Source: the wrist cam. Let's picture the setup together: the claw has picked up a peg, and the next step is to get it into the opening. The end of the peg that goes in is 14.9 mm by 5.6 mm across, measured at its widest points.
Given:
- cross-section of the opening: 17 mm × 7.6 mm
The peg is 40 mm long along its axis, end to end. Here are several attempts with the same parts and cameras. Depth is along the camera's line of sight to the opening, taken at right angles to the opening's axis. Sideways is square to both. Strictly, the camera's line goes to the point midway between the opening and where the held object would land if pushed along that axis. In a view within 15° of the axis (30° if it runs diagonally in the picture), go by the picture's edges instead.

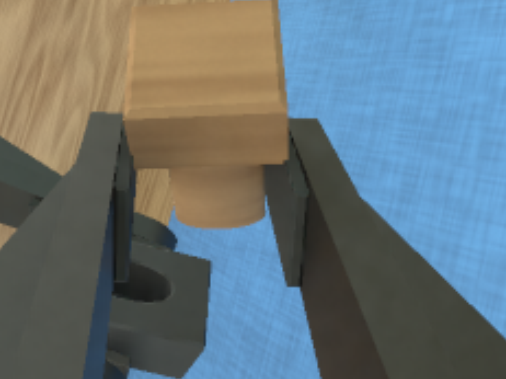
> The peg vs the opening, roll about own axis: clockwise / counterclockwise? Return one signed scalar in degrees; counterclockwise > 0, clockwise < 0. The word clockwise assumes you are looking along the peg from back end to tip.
+5
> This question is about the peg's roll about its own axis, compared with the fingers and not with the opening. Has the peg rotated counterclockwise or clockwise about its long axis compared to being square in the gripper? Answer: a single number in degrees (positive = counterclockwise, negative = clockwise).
0
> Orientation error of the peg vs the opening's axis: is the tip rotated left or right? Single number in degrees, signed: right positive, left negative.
+20
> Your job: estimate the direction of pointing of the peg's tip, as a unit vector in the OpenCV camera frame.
[0.12, 0.69, 0.72]

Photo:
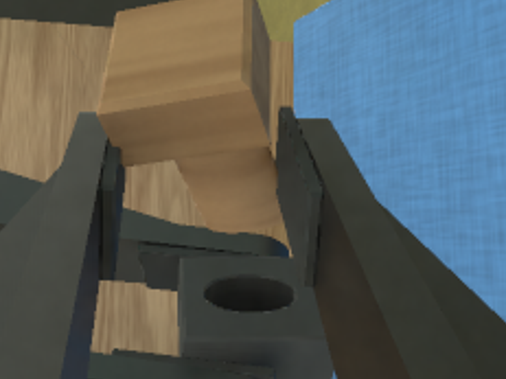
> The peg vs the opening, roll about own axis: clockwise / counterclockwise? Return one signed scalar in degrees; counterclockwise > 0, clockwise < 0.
-7
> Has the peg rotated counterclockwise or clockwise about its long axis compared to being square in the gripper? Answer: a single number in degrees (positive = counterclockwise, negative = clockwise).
-4
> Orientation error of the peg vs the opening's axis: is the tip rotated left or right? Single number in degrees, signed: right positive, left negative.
+19
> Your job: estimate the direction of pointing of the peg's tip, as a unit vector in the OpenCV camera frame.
[0.32, 0.72, 0.61]

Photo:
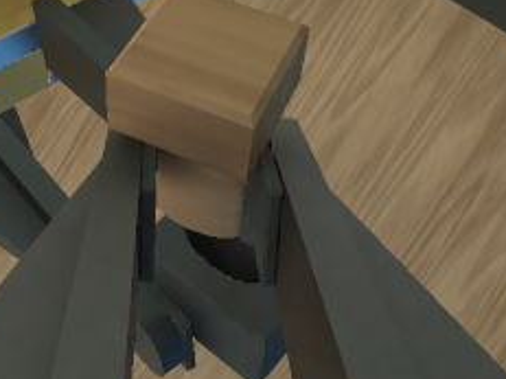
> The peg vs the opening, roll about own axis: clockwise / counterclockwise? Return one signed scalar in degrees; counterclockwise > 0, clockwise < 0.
+15
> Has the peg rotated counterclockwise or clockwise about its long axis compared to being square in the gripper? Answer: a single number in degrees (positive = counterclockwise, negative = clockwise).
-25
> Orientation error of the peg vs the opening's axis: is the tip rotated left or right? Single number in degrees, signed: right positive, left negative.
0
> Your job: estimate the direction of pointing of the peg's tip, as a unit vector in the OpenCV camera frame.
[-0.01, 0.72, 0.70]
